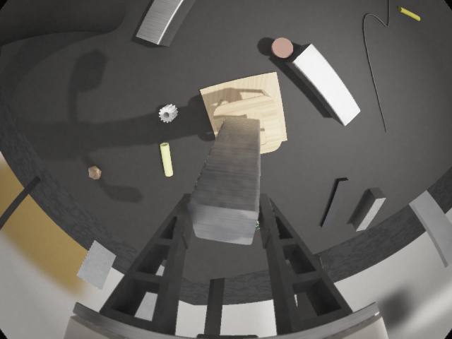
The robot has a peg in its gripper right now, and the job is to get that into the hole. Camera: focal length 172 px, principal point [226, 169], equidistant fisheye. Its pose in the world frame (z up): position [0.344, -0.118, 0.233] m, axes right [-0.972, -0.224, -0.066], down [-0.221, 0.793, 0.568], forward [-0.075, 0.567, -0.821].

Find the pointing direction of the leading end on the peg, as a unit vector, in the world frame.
[-0.08, -0.10, -0.99]

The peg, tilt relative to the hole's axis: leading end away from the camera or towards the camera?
Towards

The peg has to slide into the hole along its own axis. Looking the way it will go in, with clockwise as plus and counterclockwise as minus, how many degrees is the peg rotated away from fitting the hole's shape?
+15°

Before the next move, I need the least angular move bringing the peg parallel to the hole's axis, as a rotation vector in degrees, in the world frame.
[6, -5, 0]

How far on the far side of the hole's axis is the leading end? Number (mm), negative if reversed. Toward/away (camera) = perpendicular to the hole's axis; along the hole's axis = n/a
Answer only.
-1

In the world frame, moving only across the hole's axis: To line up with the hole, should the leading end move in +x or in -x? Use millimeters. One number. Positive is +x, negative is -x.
-5

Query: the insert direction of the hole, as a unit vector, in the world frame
[0.00, 0.00, -1.00]

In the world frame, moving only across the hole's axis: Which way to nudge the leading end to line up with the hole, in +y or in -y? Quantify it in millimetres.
-y, 1 mm
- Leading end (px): [241, 133]
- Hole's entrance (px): [246, 131]
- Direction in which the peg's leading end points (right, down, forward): [0.17, -0.63, 0.76]

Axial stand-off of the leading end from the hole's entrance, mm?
Can't tell exactly from this far: probably 0 to 13 mm. A closer look would help.
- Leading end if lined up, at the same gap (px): [247, 134]
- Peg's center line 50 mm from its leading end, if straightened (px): [242, 158]
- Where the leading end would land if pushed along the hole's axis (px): [241, 130]
